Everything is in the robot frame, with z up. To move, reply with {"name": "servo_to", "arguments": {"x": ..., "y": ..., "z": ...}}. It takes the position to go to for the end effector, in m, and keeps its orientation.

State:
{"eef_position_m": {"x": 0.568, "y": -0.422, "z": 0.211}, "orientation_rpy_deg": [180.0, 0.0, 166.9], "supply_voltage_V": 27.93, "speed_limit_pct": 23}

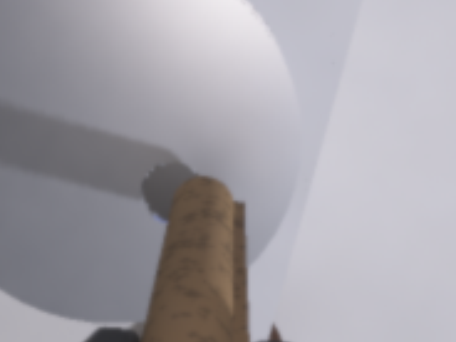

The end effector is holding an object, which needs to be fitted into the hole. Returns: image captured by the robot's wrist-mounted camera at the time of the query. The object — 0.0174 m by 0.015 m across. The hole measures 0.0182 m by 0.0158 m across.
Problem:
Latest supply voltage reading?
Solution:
27.93 V
